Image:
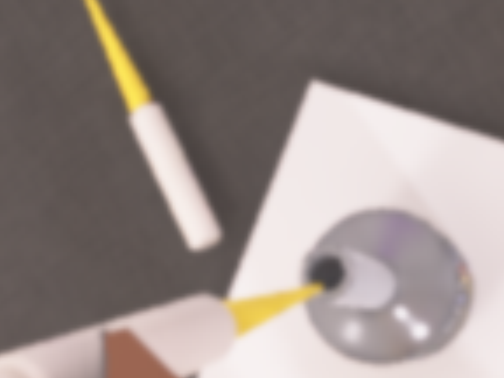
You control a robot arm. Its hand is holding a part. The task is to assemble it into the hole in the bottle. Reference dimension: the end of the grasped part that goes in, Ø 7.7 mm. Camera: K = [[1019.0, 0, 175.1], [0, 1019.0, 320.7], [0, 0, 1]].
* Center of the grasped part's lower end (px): (318, 287)
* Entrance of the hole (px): (326, 272)
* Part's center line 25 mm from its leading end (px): (270, 305)
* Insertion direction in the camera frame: [0.36, 0.01, 0.93]
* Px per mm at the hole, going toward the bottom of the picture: 4.8
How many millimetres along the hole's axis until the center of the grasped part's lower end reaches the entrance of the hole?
Hard to tell from nearly end-on: probably 0 to 17 mm. A look from the side would help.
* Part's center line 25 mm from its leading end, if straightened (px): (286, 281)
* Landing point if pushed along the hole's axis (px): (327, 289)
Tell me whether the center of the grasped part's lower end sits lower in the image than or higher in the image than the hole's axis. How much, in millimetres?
3.4 mm lower
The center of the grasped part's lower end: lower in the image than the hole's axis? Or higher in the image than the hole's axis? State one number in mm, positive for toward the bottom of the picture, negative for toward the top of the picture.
3.4
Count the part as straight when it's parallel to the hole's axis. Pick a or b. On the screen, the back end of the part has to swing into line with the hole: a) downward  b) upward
b
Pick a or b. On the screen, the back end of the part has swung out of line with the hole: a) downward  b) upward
a
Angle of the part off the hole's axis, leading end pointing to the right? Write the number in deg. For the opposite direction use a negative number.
7
